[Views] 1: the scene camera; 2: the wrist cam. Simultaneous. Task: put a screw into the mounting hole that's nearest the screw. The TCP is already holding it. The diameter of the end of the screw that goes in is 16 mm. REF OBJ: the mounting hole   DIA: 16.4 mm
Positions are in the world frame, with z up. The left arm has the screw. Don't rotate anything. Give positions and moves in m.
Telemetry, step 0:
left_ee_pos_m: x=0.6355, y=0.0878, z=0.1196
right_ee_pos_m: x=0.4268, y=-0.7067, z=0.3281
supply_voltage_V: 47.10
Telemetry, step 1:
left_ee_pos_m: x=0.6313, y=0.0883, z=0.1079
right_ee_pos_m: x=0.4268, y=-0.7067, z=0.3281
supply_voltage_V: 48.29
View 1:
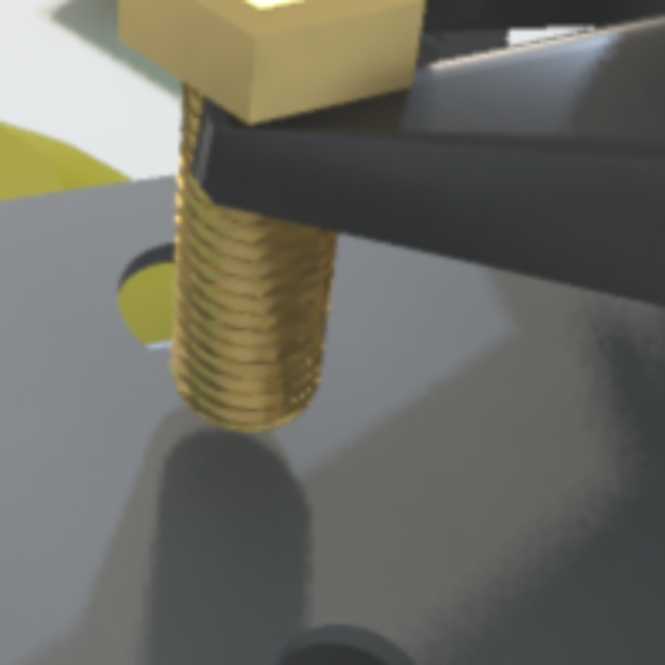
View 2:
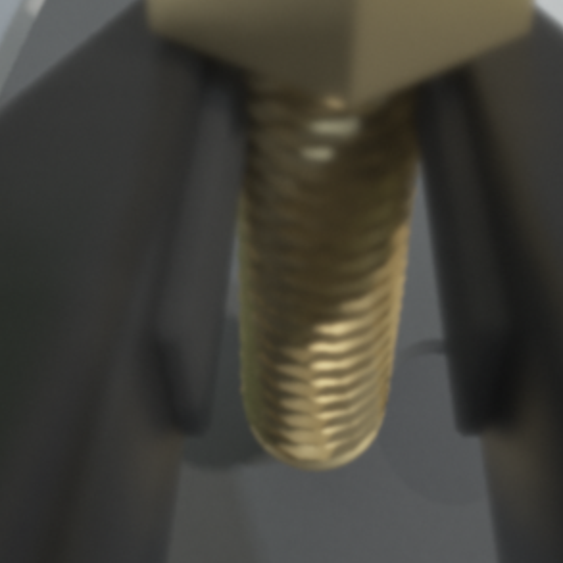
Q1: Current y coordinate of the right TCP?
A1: -0.7067 m
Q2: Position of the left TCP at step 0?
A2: x=0.6355, y=0.0878, z=0.1196
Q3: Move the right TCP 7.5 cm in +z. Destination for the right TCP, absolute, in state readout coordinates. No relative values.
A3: x=0.4268, y=-0.7067, z=0.4031
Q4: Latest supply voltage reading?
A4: 48.29 V
